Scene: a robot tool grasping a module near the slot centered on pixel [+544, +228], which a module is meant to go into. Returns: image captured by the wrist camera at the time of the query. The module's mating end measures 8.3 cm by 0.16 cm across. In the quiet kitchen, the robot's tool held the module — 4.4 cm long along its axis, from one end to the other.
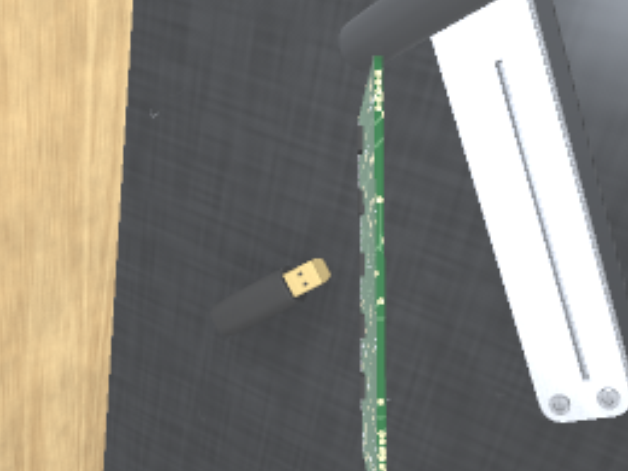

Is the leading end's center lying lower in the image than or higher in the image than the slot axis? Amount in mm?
14.2 mm lower
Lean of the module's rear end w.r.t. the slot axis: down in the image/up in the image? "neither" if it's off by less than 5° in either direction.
Up
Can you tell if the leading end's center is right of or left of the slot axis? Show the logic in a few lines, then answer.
Leading end at [363, 287], slot at [544, 228]
Gap along the axis ≈ 20.7 mm
Pushed straight in, it lands at [394, 267]
Its miss has a component of 148.0 px left
Scale that way ≈ 3.66 px/mm
Offset = 148.0 / 3.66 = 40.4 mm
Final answer: Left
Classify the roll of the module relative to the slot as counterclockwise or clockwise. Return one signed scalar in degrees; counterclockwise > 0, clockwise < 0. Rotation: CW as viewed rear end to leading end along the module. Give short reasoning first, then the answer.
Across its leading end, its midline runs from [361, 126] to [365, 442]
Matched to the slot, that would run from [314, 133] to [410, 433]
So it's rolled about 17° clockwise
Final answer: -17
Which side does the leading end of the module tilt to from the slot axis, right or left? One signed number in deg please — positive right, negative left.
-28
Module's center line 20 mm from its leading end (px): [369, 289]
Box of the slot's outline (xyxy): [496, 65, 588, 375]
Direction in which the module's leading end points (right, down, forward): [-0.12, -0.06, 0.99]
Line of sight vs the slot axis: 13°
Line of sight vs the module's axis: 4°
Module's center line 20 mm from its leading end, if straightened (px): [325, 311]
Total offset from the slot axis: 42.9 mm
